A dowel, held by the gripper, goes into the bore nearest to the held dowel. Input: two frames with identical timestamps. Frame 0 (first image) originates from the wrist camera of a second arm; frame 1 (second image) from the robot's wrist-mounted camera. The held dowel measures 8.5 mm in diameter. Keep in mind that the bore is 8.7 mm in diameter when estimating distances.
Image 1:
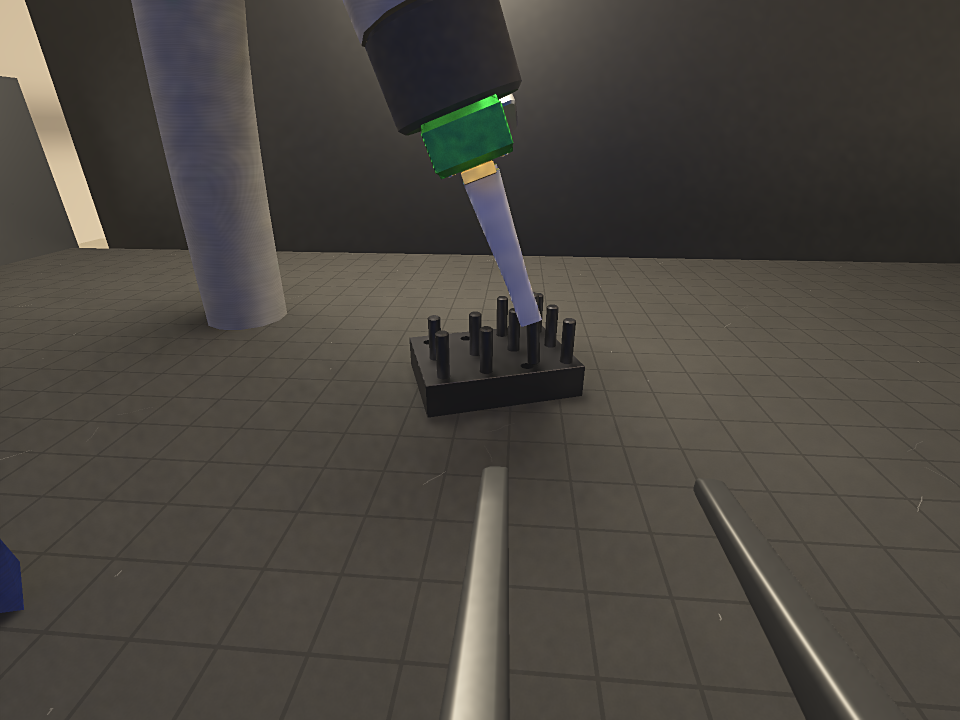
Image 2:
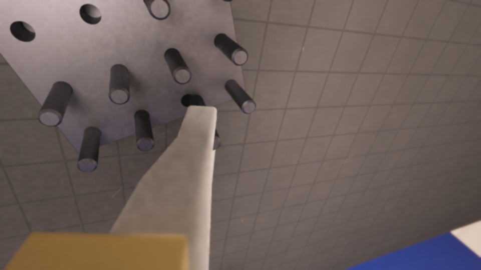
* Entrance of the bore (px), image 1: (526, 366)
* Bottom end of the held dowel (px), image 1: (533, 362)
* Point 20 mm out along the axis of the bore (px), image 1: (528, 338)
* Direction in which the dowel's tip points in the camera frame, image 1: [0.07, 0.91, 0.42]
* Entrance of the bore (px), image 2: (188, 100)
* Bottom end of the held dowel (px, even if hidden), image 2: (196, 100)
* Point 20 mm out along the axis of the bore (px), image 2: (195, 116)
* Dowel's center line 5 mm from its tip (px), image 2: (197, 103)
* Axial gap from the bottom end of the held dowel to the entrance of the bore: 2.1 mm
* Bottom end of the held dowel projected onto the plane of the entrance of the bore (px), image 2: (195, 98)
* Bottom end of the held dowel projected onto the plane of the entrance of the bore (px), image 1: (533, 365)

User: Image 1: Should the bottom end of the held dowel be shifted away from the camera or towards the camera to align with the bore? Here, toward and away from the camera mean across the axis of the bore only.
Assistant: Towards

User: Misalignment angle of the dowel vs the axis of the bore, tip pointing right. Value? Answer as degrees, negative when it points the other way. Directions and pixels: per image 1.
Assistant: 3.8

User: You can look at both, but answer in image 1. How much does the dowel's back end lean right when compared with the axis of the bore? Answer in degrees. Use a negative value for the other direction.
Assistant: -3.8
